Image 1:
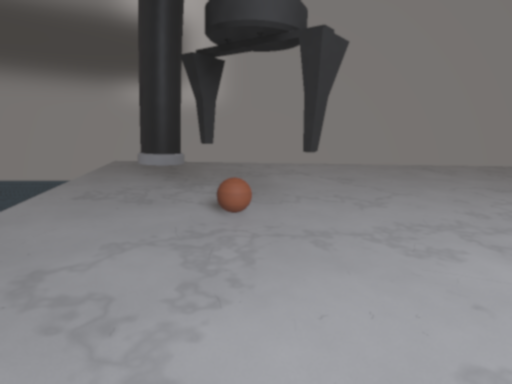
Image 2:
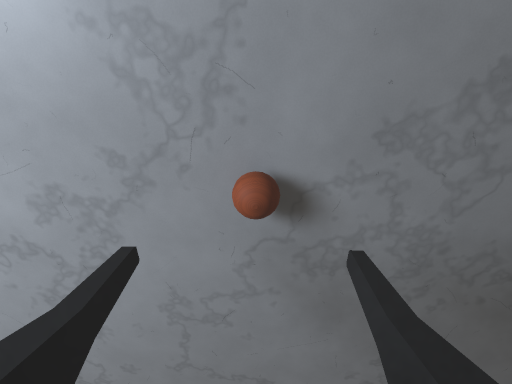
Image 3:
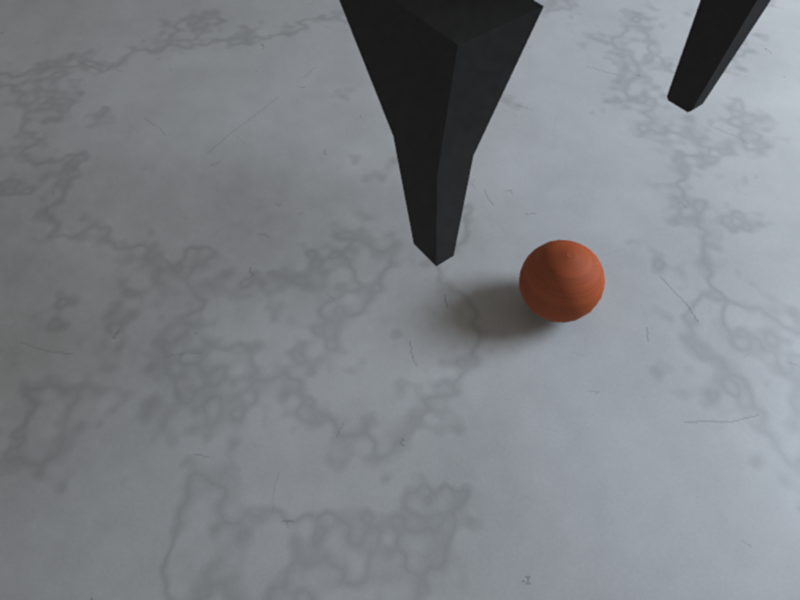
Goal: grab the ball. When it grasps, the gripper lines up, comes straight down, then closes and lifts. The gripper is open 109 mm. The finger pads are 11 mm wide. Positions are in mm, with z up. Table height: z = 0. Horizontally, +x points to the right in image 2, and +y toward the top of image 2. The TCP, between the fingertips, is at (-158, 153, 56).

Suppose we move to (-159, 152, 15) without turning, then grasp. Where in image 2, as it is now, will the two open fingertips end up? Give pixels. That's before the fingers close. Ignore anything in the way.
(165, 214) and (327, 217)

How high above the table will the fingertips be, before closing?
15 mm

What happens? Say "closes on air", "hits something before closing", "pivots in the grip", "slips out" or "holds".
slips out

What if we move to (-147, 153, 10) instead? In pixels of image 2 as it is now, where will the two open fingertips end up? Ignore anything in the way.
(184, 209) and (343, 211)
